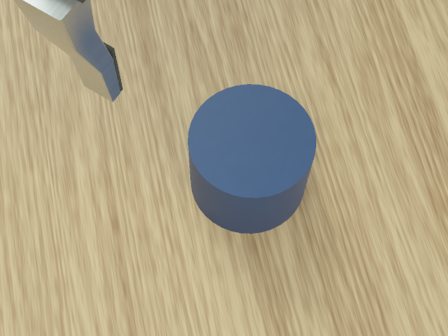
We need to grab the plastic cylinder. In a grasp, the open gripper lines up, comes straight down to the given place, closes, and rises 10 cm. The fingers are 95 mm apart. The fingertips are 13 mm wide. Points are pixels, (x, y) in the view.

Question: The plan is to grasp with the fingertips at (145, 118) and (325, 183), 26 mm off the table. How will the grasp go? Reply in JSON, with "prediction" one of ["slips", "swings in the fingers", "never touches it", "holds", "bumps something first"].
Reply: {"prediction": "holds"}
